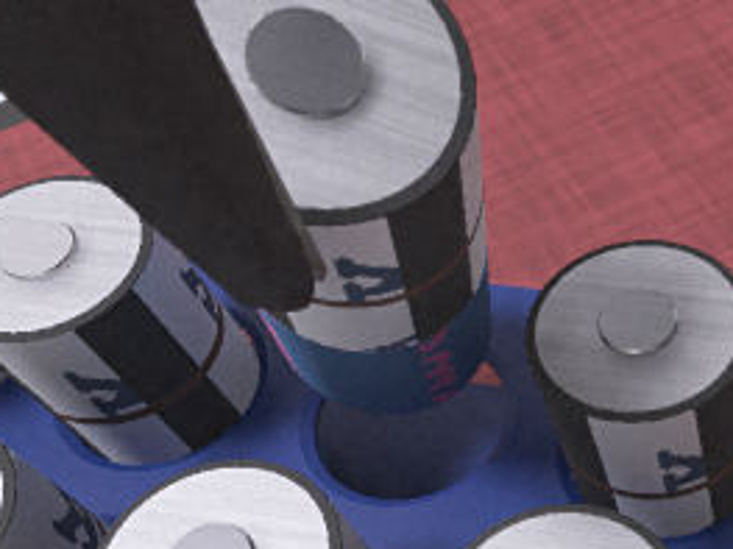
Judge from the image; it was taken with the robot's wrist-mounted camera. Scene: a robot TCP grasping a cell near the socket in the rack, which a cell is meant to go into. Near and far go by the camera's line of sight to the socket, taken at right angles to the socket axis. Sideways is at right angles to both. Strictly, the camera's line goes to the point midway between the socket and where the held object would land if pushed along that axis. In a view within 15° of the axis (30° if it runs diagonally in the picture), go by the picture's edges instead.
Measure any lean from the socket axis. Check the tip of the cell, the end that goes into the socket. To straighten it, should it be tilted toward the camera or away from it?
Toward the camera
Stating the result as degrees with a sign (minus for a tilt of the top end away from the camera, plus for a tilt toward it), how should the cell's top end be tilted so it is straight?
-23.5°
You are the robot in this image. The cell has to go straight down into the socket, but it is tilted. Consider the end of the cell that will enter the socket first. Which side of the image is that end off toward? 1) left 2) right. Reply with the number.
1
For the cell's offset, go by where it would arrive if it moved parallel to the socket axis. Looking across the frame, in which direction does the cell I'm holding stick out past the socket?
To the right.
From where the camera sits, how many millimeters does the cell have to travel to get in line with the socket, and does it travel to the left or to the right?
4.8 mm, to the left
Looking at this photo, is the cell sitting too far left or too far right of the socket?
It's sitting too far right.
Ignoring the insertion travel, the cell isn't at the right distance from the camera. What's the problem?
It's too far from the camera.
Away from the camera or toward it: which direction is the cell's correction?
Toward the camera.
